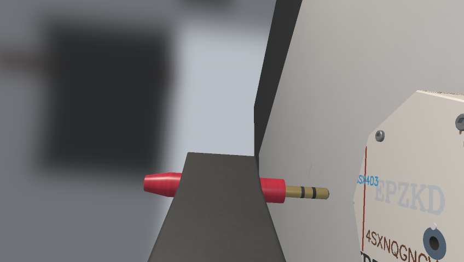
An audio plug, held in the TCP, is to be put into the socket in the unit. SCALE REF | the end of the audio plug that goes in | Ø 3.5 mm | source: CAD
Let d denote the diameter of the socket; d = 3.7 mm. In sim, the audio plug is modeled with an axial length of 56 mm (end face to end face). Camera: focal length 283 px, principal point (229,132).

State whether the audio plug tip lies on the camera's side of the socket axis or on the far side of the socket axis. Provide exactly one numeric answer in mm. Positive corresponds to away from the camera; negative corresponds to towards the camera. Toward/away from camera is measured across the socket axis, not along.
5.3
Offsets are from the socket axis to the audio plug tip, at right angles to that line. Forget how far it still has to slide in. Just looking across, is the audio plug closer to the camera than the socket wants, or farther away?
farther away
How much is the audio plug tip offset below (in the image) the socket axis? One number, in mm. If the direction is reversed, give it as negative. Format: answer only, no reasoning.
-11.6
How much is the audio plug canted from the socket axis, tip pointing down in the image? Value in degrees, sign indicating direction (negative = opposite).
-2
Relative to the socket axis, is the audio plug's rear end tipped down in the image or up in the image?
down
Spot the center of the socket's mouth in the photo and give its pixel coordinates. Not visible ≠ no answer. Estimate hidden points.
(434,243)
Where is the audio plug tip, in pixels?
(327,193)
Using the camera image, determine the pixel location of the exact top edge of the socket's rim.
(433,236)
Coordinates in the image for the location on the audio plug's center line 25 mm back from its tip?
(247,189)
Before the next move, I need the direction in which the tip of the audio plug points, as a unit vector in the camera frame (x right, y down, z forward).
[1.00, 0.07, 0.04]
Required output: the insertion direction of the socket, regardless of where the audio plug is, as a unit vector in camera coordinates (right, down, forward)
[1.00, 0.09, 0.03]
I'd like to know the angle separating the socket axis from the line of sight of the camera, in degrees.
53
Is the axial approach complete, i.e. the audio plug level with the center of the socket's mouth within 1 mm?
no
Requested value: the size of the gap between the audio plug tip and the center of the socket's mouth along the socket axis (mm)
28.5
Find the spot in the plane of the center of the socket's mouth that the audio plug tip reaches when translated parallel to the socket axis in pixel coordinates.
(417,201)
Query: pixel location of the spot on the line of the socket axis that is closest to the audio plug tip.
(335,235)
